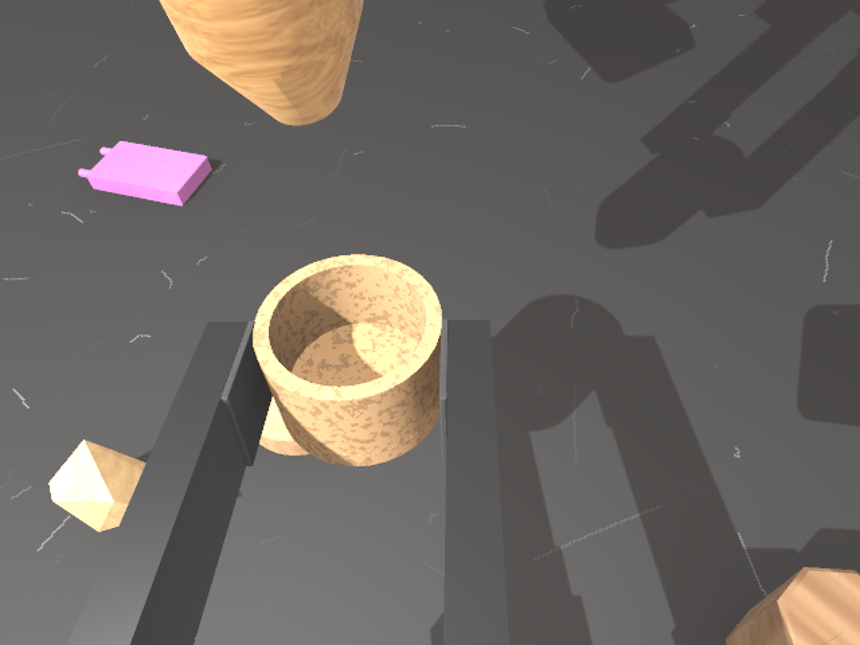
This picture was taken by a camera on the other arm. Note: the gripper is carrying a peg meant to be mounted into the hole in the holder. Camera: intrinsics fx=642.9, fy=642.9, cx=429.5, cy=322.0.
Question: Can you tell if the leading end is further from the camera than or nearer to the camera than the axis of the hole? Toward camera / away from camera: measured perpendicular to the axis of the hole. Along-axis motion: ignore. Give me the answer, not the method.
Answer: further
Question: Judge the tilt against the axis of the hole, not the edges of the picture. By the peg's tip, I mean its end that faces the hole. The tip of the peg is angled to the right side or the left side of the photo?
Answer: It is angled to the right side.
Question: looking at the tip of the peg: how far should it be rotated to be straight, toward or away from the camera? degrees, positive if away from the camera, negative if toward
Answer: -10°
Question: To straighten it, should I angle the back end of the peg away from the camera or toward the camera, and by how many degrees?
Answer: Away from the camera, 10 degrees
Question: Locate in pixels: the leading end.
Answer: [305, 97]
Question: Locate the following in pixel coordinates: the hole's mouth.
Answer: [347, 320]
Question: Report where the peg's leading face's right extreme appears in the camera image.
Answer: [341, 87]
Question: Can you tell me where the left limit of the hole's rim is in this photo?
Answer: [268, 337]
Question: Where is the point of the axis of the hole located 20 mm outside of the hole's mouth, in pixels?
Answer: [332, 251]
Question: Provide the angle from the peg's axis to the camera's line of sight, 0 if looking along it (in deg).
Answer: 51°
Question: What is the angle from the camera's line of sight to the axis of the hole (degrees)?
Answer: 41°
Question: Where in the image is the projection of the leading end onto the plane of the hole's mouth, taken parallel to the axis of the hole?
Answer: [339, 259]
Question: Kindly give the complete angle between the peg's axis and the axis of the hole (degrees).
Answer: 12°
